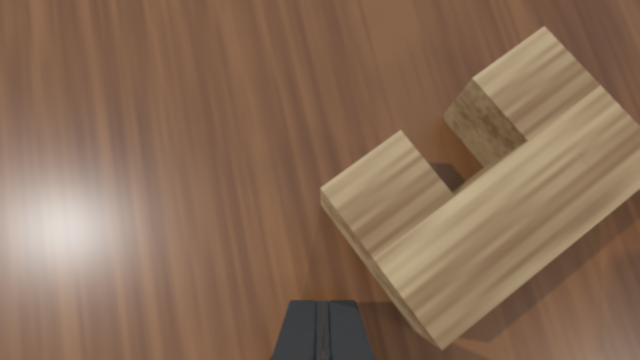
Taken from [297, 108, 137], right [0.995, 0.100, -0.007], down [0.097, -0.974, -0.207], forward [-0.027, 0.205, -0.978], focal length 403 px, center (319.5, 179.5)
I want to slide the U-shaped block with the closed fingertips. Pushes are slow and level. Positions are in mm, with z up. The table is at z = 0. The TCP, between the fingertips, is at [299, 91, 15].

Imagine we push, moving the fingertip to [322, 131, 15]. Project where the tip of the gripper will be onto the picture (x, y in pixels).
[409, 196]

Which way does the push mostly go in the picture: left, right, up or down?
up

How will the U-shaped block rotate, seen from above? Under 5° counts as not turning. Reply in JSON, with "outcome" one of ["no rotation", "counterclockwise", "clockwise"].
{"outcome": "clockwise"}
